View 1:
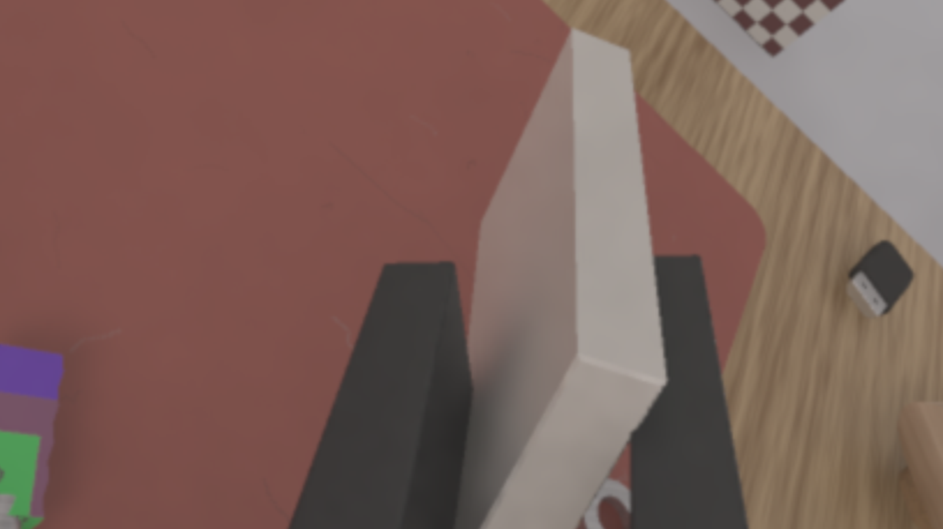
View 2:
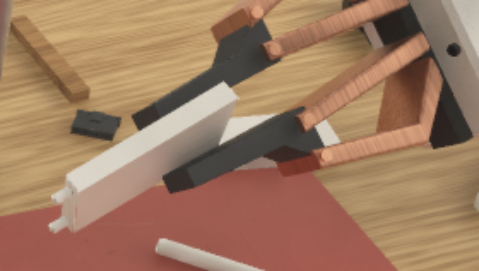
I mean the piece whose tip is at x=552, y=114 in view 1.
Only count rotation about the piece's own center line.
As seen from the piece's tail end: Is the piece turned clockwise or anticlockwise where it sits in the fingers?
clockwise
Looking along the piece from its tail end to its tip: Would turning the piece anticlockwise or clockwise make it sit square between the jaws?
anticlockwise
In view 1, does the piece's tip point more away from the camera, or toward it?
away
